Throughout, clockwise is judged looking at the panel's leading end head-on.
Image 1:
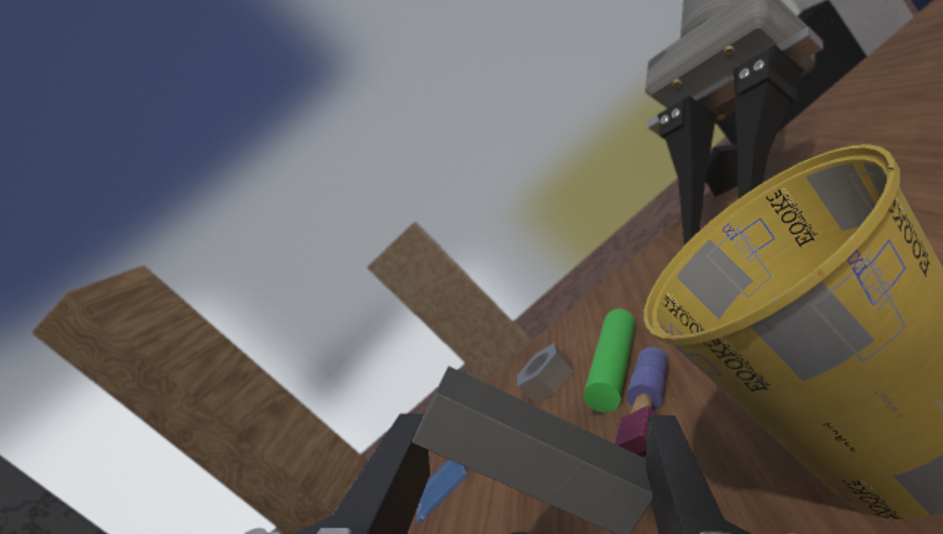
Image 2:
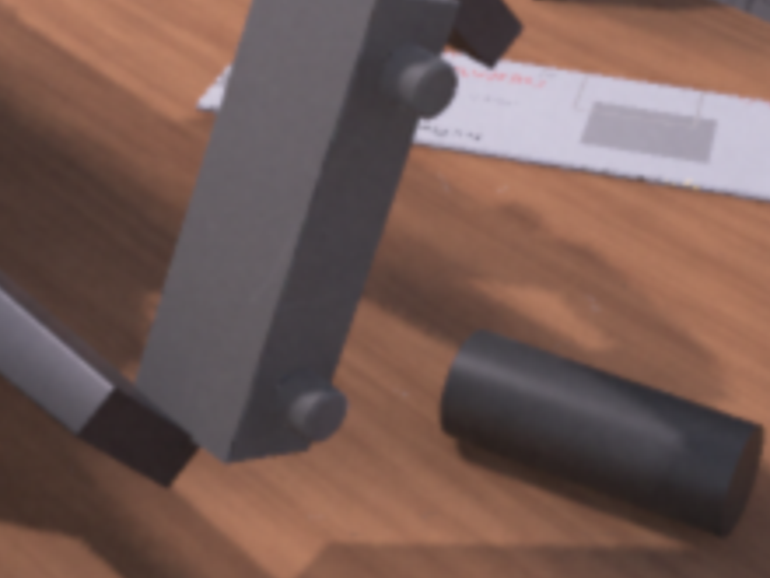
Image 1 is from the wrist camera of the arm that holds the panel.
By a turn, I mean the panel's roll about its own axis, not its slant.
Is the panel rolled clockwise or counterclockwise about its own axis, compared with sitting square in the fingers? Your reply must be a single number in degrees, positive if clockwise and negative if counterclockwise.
-28

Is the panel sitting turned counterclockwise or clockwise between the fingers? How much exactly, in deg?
28 deg counterclockwise
